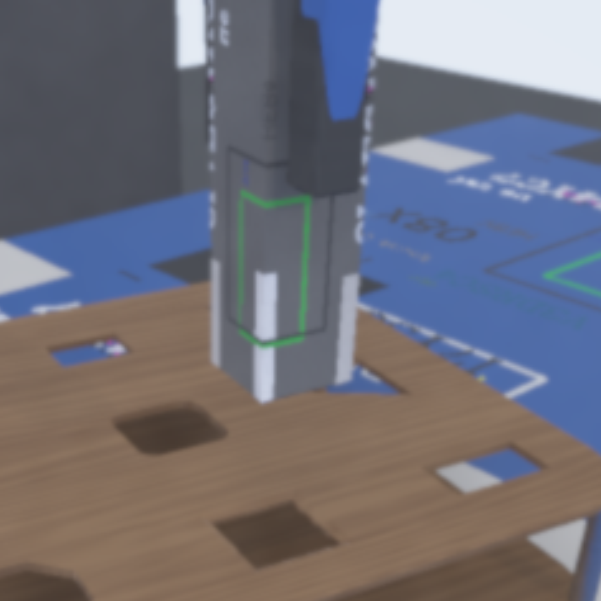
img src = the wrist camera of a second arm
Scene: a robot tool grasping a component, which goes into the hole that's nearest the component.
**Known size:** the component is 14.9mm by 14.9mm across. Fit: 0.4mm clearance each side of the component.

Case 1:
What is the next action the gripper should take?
It's lined up and straight, so push it straight in.

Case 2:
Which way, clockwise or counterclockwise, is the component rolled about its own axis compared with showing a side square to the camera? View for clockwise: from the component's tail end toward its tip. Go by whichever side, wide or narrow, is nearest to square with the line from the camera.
Counterclockwise

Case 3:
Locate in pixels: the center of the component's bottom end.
[280, 373]

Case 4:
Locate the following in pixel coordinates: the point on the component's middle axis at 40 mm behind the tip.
[290, 72]

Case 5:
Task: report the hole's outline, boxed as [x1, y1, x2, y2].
[209, 494, 341, 565]

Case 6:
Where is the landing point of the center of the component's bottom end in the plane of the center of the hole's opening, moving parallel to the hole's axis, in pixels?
[274, 528]

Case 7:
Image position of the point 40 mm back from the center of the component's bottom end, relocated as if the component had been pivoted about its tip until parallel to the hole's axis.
[290, 72]

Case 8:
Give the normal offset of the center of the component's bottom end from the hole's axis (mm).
0.0 mm
